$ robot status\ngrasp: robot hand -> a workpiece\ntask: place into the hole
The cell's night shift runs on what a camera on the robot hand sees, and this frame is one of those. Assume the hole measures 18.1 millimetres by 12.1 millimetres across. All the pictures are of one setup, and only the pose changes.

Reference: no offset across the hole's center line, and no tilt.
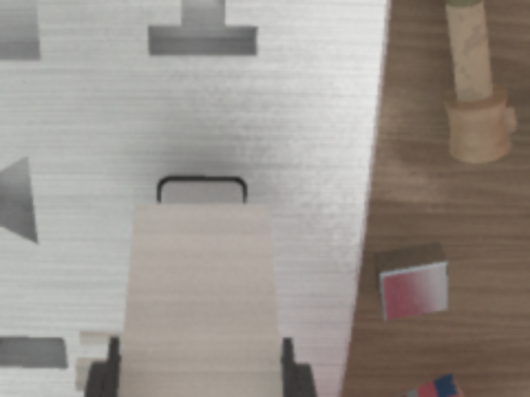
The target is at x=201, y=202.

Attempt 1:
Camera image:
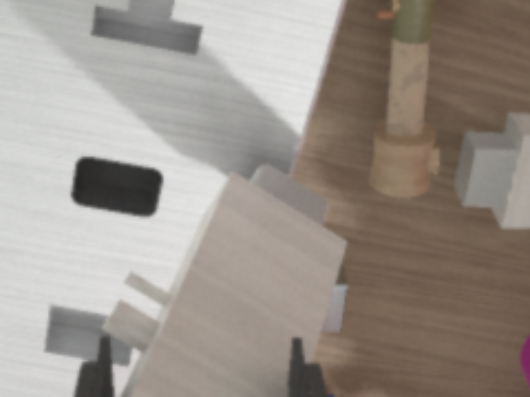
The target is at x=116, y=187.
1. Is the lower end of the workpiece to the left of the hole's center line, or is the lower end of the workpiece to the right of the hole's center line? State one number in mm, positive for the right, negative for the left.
34.1
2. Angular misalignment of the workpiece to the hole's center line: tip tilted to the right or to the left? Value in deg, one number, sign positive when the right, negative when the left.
16
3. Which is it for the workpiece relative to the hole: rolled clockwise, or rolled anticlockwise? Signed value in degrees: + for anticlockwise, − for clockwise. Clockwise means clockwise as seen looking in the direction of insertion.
-15
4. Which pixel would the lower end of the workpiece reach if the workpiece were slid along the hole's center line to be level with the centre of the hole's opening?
x=284, y=189

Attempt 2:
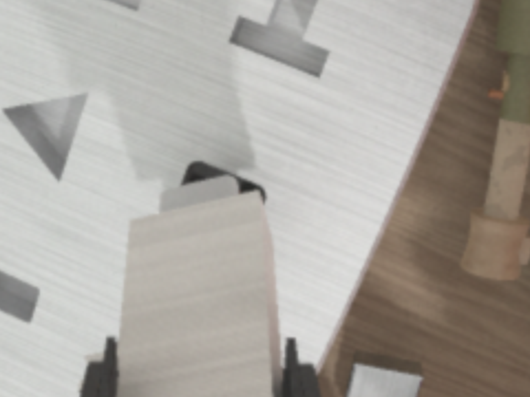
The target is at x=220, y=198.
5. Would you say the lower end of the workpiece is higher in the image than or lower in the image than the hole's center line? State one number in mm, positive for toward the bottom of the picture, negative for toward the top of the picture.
-0.9
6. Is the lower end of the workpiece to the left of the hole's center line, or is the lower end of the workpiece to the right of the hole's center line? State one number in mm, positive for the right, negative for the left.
-2.3
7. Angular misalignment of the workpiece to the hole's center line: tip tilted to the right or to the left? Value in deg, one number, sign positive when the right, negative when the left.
-11
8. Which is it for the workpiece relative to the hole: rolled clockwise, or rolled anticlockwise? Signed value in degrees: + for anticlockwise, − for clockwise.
34
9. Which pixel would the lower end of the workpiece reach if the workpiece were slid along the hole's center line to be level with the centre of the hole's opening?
x=209, y=194

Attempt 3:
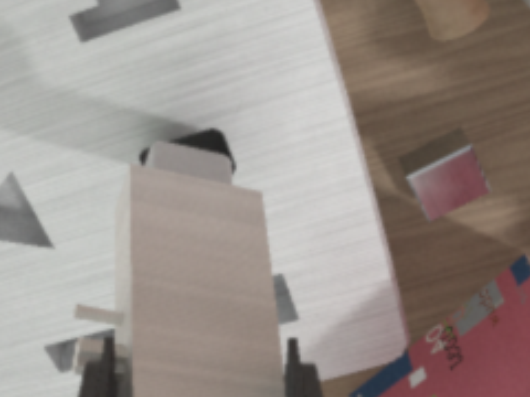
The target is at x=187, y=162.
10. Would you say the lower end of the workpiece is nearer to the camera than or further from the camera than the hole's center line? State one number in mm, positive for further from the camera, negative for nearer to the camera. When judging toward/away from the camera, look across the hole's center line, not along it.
-1.7
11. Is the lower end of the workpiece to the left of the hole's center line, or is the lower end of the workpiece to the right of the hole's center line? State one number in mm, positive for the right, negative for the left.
-0.4
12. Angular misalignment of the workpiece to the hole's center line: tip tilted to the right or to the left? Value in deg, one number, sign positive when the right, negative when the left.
-2
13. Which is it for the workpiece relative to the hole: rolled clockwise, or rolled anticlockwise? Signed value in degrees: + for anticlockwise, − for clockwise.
-36
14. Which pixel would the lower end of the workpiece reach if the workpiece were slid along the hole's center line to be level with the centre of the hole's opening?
x=185, y=155

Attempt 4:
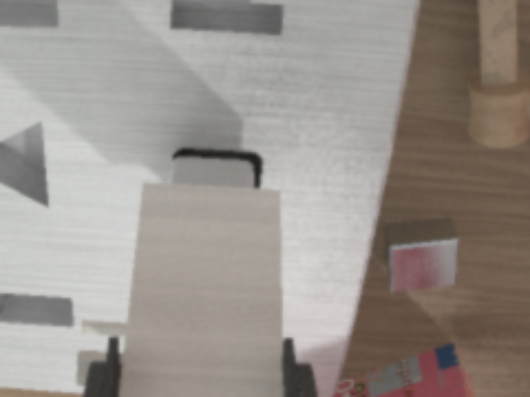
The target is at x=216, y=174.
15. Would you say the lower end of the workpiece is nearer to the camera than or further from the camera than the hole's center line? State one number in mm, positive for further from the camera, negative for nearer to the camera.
0.0
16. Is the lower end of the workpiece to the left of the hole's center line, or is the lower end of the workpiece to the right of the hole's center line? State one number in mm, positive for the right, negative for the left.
-1.0
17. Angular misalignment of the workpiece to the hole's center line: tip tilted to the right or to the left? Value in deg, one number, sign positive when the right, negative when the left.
0
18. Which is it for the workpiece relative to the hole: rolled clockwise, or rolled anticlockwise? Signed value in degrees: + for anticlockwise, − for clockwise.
0
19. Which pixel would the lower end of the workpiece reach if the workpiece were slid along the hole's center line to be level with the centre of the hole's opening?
x=211, y=174

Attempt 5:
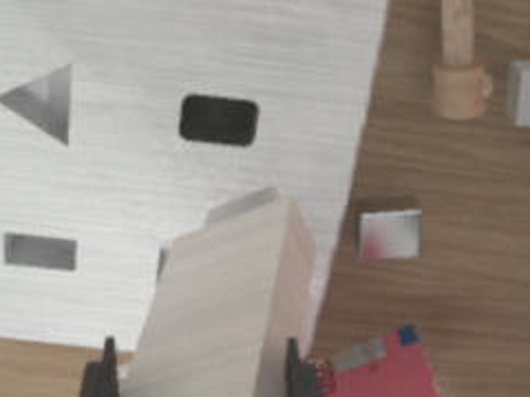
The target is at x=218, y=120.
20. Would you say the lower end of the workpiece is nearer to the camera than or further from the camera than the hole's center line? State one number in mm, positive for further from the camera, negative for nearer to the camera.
8.4
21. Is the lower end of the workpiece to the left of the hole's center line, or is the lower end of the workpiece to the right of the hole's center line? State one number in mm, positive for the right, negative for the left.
5.2
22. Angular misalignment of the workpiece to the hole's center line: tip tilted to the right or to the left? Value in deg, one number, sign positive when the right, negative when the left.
9
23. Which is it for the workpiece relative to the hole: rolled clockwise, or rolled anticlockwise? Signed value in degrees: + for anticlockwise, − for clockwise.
34
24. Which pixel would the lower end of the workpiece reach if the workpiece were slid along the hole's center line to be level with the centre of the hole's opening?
x=243, y=151

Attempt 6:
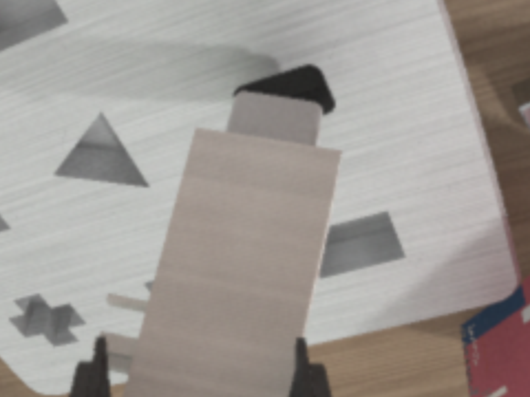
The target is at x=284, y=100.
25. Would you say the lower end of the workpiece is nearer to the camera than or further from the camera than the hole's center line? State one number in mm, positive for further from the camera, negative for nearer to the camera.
-2.1
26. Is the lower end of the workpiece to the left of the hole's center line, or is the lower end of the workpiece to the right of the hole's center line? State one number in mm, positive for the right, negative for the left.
-1.0
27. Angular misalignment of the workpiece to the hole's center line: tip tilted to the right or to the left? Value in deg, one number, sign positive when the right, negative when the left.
8
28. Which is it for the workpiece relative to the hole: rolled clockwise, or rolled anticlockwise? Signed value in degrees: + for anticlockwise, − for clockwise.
-25
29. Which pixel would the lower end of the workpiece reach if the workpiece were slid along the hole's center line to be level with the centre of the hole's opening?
x=279, y=90

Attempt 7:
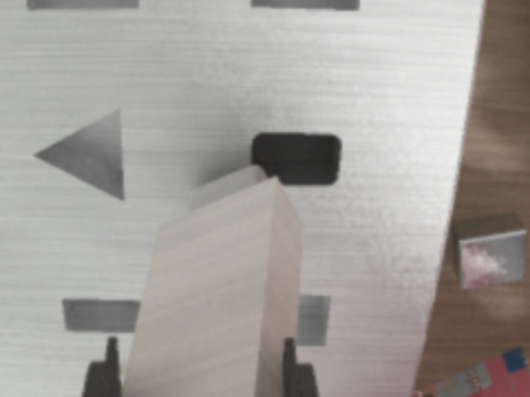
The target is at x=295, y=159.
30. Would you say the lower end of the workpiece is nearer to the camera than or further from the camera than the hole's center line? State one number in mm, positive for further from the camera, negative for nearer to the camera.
5.8
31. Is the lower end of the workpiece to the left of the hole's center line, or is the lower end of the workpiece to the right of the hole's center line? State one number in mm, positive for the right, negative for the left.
-12.8
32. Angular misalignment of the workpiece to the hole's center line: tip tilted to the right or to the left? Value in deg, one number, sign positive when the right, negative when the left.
5
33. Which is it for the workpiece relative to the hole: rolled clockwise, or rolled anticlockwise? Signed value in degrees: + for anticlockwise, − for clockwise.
29
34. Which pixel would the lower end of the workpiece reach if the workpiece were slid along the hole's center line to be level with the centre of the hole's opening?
x=234, y=189
